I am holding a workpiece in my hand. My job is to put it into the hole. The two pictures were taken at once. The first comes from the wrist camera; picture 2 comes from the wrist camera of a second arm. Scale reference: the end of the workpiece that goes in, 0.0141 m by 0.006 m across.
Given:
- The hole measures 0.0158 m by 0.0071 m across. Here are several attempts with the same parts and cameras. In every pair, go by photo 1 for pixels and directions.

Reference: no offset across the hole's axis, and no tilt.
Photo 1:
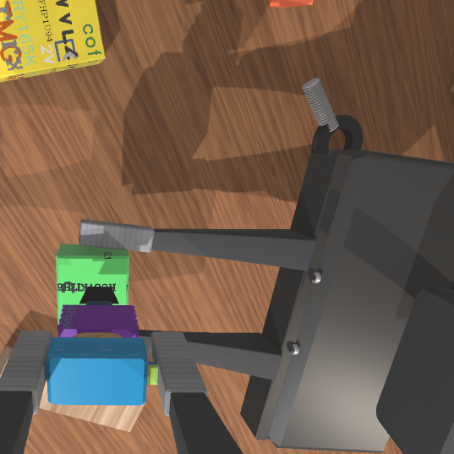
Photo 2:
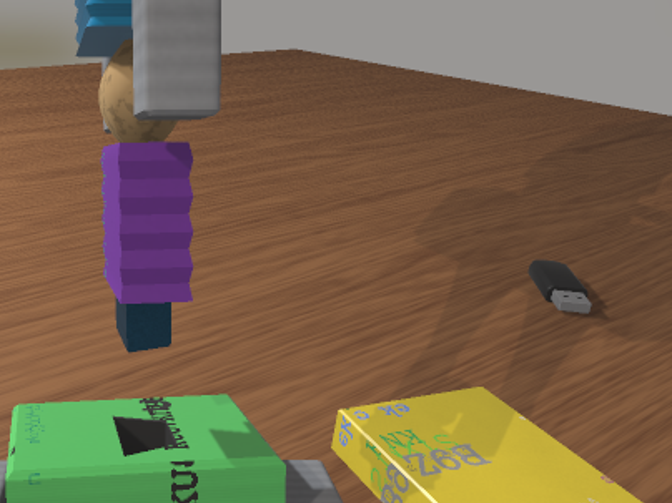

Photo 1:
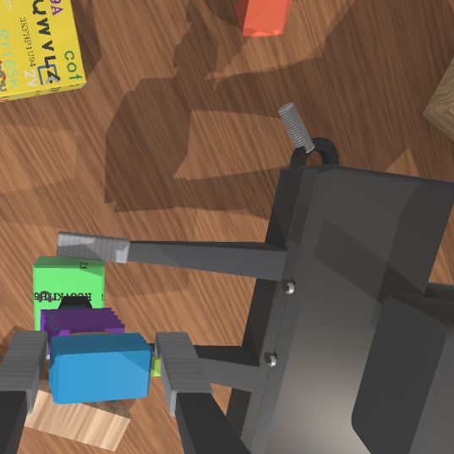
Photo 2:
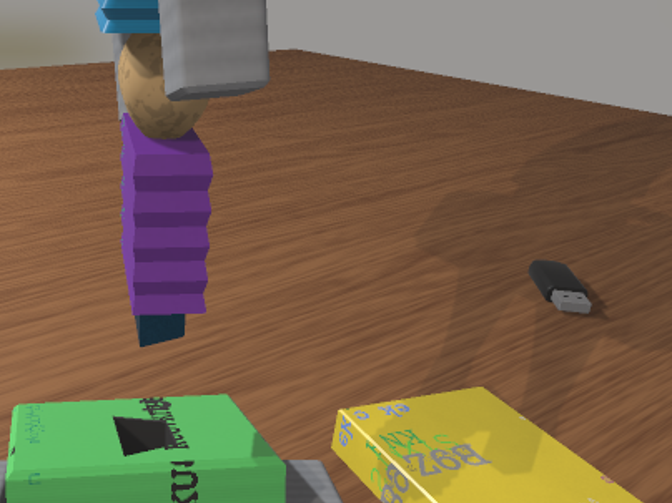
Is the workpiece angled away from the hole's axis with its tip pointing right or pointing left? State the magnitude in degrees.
left, 14°
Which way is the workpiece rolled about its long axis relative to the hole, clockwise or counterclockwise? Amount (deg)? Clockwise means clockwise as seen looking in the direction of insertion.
clockwise, 3°
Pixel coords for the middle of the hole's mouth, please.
[75, 304]

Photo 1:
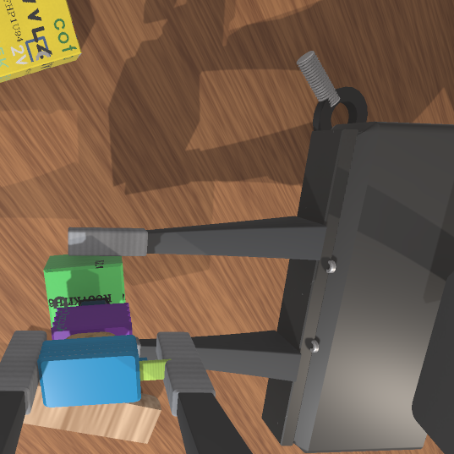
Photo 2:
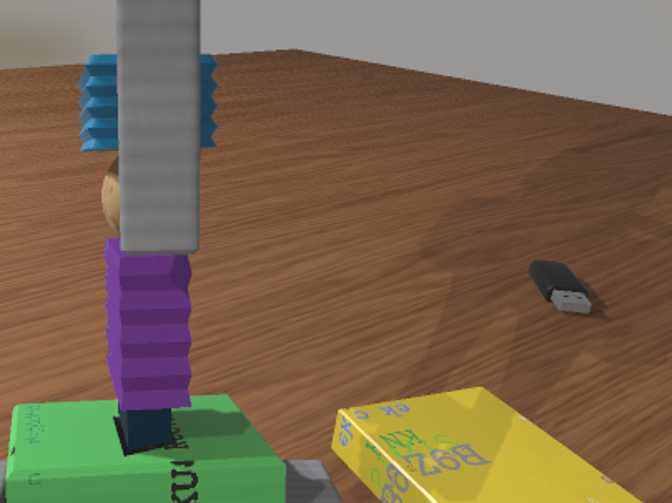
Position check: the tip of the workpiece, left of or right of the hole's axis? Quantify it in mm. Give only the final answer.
0 mm
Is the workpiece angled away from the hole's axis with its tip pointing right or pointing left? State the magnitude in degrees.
0°
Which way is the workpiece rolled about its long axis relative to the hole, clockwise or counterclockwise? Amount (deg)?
clockwise, 1°
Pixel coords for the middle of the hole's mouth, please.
[94, 307]

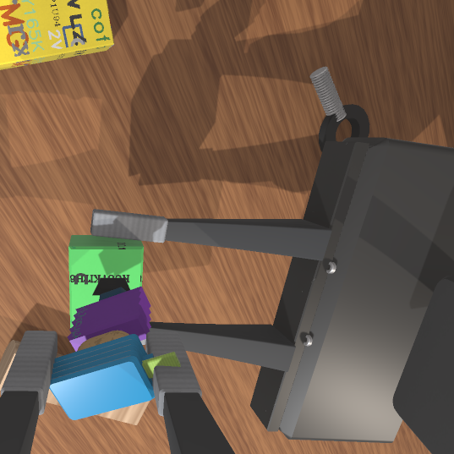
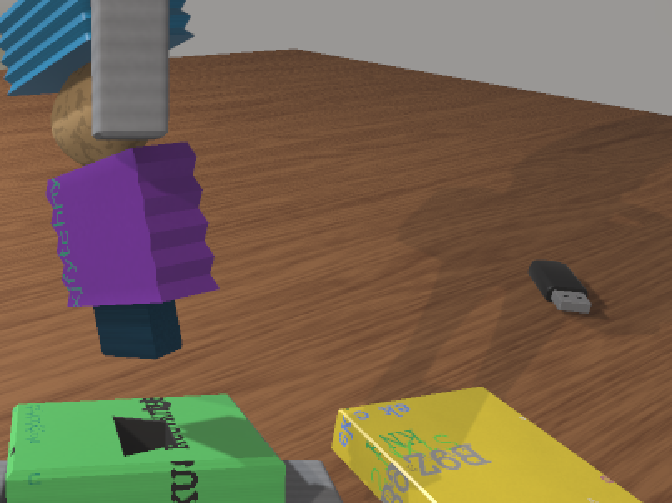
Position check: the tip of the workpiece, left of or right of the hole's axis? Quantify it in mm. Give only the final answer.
0 mm
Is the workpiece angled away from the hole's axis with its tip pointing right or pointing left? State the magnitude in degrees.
right, 8°
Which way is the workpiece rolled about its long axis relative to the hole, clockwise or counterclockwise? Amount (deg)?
counterclockwise, 25°
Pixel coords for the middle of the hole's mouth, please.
[112, 286]
